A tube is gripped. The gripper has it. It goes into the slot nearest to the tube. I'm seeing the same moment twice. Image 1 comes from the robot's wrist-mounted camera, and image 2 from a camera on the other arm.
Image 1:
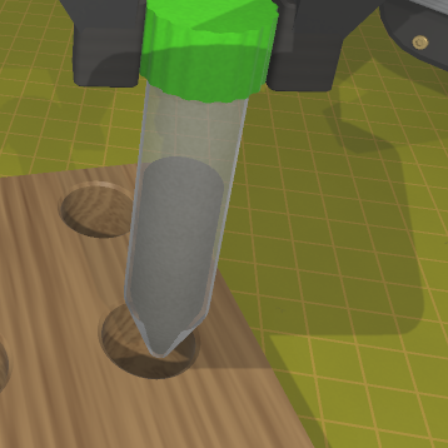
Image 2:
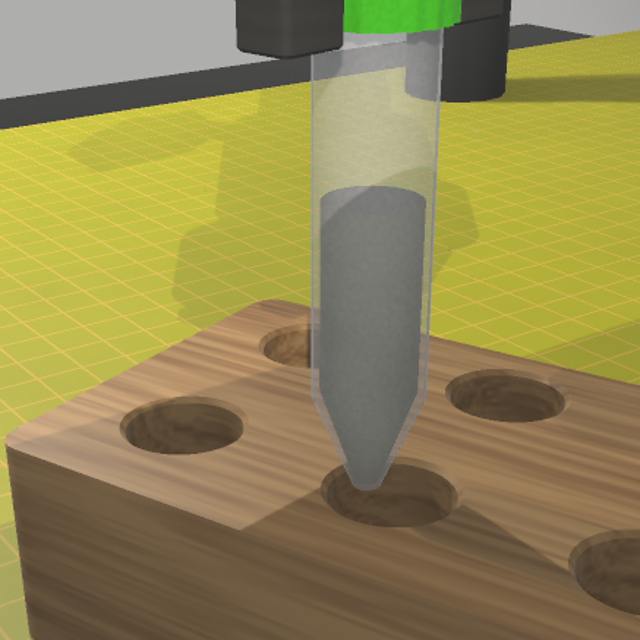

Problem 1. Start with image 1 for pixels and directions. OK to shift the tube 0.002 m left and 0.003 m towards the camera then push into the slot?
No. That move goes the wrong way. Shift the tube 0.002 m left and 0.003 m away from the camera. Then guide it straight in.
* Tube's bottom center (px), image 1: [158, 349]
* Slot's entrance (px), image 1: [148, 334]
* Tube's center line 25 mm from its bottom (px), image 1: [171, 260]
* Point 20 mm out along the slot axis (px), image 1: [158, 264]
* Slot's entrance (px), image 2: [392, 489]
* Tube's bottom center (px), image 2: [366, 483]
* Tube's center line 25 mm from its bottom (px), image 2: [369, 331]
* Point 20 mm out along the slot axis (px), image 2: [396, 368]
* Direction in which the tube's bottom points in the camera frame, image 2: [0.01, 0.89, 0.46]
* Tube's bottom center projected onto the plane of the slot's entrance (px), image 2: [366, 484]
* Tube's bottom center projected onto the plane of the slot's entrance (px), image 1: [158, 350]
